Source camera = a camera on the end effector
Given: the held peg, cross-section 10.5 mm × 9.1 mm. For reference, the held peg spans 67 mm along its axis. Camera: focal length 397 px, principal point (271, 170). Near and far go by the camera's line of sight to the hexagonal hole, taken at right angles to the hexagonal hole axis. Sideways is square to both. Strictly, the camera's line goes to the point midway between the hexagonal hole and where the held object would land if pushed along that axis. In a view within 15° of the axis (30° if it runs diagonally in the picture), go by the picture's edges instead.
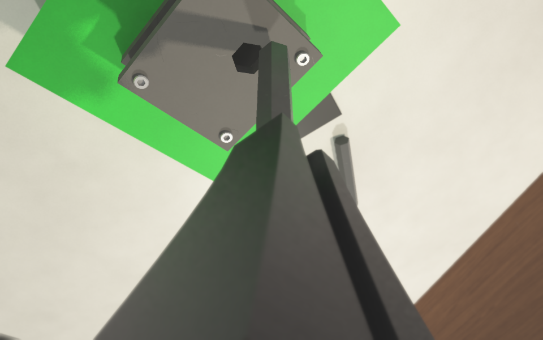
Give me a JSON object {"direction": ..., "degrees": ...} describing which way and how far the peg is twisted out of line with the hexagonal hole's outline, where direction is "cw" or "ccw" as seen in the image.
{"direction": "cw", "degrees": 3}
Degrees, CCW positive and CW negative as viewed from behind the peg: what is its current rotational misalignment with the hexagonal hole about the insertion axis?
-3°
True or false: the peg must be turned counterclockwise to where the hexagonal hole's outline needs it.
True
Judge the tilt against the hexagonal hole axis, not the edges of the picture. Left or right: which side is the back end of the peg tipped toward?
Left
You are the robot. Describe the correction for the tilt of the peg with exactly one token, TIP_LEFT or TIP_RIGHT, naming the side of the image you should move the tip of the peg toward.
TIP_LEFT
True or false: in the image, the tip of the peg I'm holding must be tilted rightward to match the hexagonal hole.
False
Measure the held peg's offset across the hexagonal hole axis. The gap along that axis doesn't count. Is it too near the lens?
Yes
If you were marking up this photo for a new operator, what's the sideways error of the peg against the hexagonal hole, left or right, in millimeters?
Right, 8.2 mm
